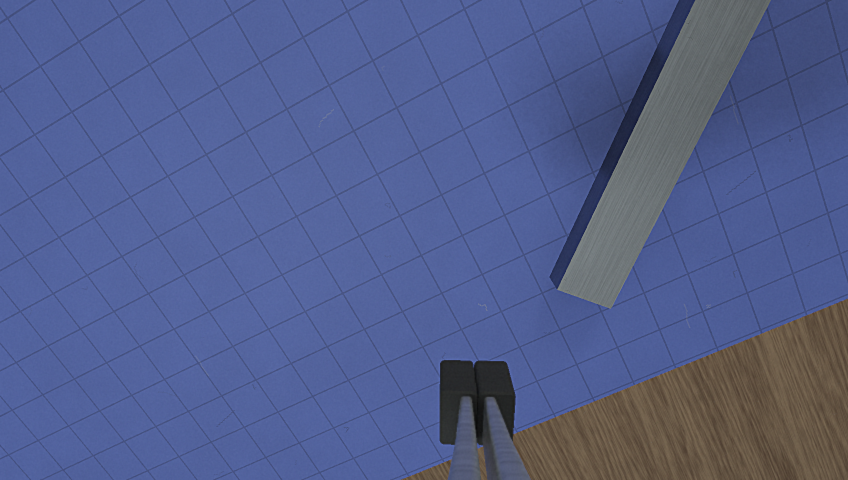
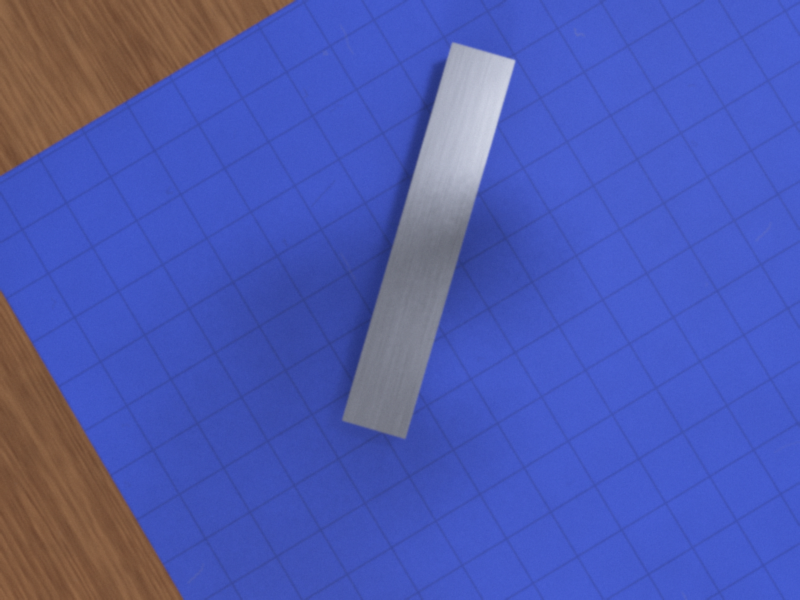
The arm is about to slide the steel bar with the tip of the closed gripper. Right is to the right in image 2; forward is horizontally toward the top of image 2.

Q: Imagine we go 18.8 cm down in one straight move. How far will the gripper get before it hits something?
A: About 18.3 cm
